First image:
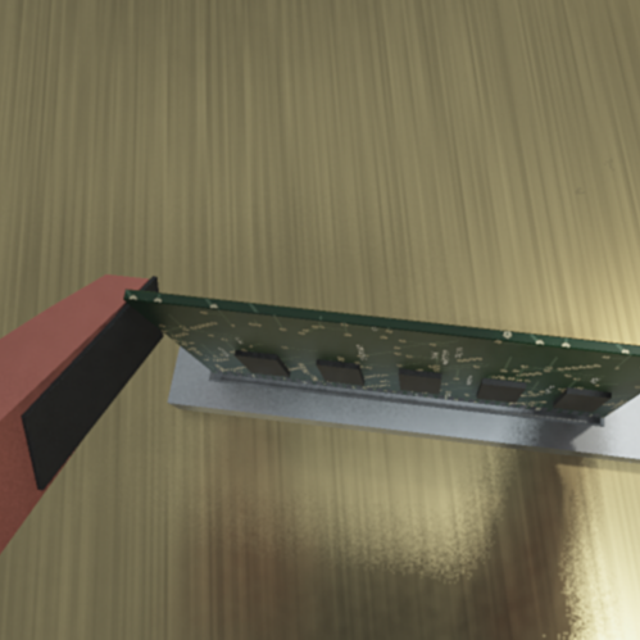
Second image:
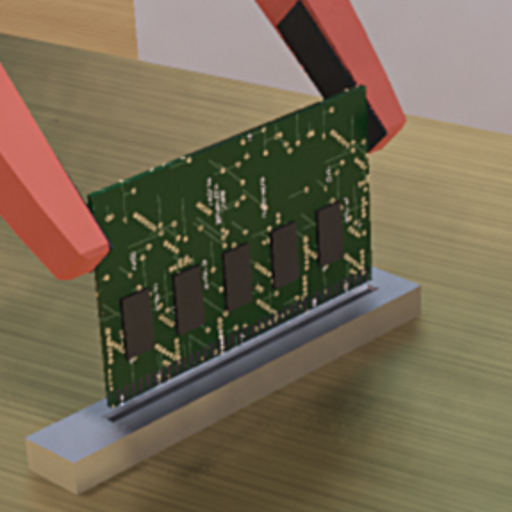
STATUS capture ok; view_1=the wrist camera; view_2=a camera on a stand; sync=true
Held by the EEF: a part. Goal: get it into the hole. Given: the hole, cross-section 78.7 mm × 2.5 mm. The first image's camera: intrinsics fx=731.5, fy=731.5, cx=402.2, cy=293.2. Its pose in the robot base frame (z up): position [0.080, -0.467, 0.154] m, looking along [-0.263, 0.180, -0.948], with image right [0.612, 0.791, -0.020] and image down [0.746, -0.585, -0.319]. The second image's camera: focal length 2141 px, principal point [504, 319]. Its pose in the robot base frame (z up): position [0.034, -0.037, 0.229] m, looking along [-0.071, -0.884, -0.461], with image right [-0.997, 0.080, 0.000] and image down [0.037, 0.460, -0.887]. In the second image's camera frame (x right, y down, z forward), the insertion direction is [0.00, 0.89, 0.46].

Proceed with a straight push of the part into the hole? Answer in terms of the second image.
Yes. It's lined up and straight, so guide it straight in.
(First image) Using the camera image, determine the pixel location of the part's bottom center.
[406, 391]
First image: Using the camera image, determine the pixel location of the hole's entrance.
[404, 394]
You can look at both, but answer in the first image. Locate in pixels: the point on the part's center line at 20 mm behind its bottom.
[404, 369]
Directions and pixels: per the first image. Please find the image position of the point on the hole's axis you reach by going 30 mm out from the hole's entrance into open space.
[401, 359]
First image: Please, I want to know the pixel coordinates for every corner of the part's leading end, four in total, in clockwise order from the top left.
[223, 366], [595, 409], [595, 417], [221, 374]
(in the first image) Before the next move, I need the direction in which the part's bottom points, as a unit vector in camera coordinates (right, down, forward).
[0.02, 0.32, 0.95]
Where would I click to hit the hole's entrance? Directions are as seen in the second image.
[248, 349]
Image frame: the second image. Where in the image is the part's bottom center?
[247, 340]
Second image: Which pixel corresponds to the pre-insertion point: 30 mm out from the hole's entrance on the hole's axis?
[240, 224]
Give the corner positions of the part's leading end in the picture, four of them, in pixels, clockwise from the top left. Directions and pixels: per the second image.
[113, 403], [362, 280], [367, 282], [118, 406]
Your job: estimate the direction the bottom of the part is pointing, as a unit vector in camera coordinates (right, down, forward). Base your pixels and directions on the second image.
[0.00, 0.89, 0.46]
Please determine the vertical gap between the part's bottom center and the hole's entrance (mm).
2
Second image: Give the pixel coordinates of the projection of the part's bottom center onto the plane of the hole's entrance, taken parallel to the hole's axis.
[247, 350]
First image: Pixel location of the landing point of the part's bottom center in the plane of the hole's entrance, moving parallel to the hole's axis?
[406, 393]
